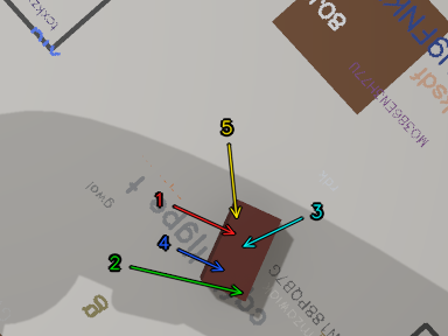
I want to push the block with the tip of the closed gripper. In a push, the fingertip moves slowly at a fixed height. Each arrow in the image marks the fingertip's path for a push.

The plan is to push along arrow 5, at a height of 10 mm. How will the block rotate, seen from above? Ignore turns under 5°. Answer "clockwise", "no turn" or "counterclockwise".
no turn
